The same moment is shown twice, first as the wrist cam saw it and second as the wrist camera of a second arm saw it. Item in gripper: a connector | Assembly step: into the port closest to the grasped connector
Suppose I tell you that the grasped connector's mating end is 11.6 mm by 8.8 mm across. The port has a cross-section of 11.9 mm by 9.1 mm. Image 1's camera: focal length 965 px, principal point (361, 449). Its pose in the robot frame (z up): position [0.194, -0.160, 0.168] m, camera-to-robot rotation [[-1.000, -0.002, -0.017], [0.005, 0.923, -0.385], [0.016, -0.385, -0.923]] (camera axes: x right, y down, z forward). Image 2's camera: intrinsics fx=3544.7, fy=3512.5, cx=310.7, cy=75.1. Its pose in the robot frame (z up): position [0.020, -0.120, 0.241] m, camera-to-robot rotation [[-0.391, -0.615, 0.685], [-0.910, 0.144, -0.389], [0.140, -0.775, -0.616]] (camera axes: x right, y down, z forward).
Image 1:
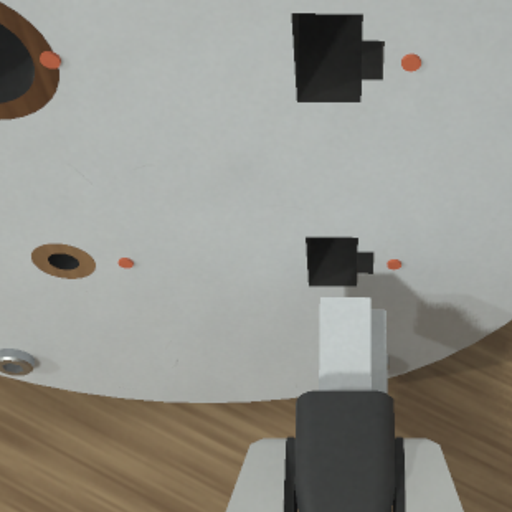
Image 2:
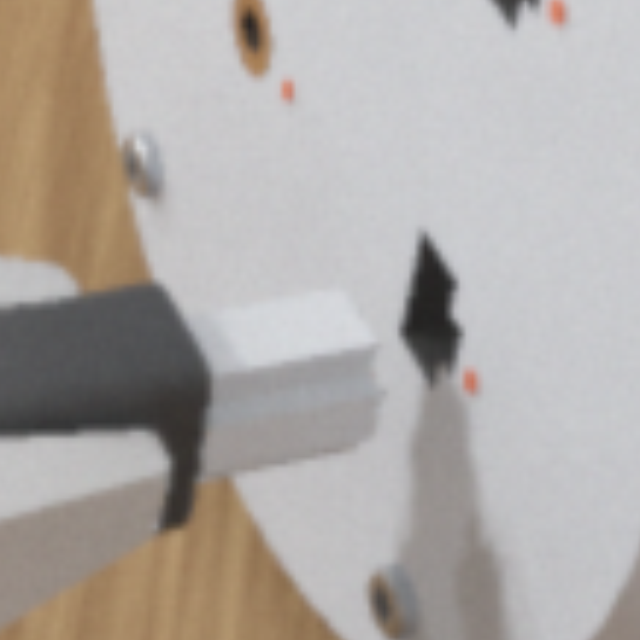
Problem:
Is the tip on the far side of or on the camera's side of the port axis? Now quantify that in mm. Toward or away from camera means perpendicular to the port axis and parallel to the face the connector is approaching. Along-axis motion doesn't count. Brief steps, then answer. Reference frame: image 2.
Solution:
Image 2: tip at (352, 368), port at (427, 309)
Image 1: tip at (345, 318), port at (332, 262)
Let g be the gap along the axis, d the offset away from image 2's camera, and s the offset downward in image 2
s ≈ 3.5 mm
In image 2 it looks 6.6 mm out along the axis: 0.91 g + 0.41 d = 6.6
In image 1 it looks 1.8 mm across the axis (right is positive): -0.67 d + 0.74 s = 1.8
Solving: g = 6.7 mm, d = 1.2 mm
Answer: Far side, 1.2 mm
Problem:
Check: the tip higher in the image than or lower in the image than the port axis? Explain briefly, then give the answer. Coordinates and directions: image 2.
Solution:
Tip at (352, 368), port at (427, 309)
Gap along the axis ≈ 6.8 mm
Pushed straight in, it lands at (430, 353)
Its miss has a component of 43.7 px down in the image
Scale that way ≈ 12.62 px/mm
Offset = 43.7 / 12.62 = 3.5 mm
Answer: Lower
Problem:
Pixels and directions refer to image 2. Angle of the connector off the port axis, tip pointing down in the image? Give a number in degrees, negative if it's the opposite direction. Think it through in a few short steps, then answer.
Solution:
Tip at (352, 368)
20 mm back along its center line: (114, 416)
If it were straight, that would be at (114, 414)
The difference has a component of 1.8 px down in the image
At about 13.1 px/mm, that's 1.8 / 13.1 = 0.1 mm
Its rear end leans asin(0.1 / 20) = 0° that way
Answer: 0
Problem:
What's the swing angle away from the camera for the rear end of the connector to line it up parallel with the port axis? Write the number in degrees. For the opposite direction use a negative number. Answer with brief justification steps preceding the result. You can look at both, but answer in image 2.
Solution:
Tip at (352, 368)
20 mm back along its center line: (114, 416)
If it were straight, that would be at (114, 414)
The difference has a component of 0.6 px away from the camera
At about 4.26 px/mm, that's 0.6 / 4.26 = 0.1 mm
Its rear end leans asin(0.1 / 20) = 0° that way
Answer: 0
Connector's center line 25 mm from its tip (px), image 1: (345, 490)
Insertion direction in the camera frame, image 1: [0.00, -0.92, 0.38]
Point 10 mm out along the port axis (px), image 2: (312, 330)
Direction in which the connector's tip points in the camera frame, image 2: [0.91, -0.15, 0.38]
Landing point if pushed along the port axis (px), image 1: (345, 275)
